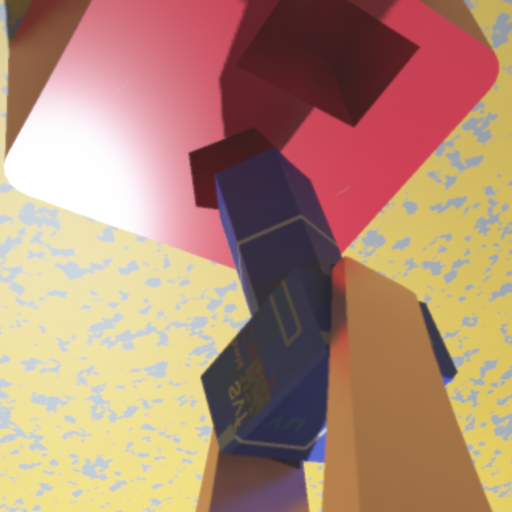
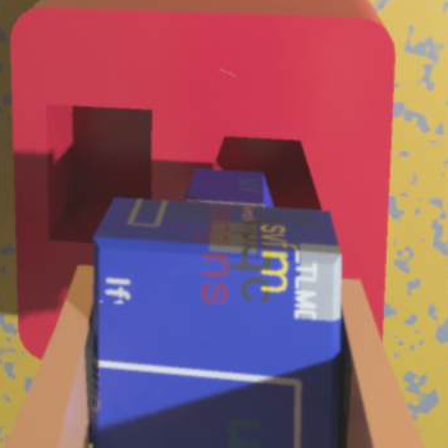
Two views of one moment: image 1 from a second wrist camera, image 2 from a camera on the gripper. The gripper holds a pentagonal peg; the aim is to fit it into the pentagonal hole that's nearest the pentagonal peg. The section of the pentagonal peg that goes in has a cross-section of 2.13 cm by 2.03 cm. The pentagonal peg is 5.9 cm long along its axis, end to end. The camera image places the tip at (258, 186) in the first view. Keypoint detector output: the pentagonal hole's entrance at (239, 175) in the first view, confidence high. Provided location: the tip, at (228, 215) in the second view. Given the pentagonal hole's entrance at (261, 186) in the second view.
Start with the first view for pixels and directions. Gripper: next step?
Tilt the pentagonal peg's rear end 5° to the left and 5° toward the viewer, pivoting on its tip. Move the pentagonal peg 3.5 mm to the left and 5.5 mm away from the viewer. Then guide it straight in.
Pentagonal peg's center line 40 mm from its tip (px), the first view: (311, 332)
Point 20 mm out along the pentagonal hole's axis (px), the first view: (253, 235)
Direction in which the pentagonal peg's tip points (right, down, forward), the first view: [-0.31, -0.79, 0.53]
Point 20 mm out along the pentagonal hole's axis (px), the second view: (260, 232)
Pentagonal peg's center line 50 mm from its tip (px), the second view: (215, 337)
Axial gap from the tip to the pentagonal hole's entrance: 11.5 mm
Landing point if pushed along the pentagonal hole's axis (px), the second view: (230, 190)
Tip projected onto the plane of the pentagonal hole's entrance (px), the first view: (250, 152)
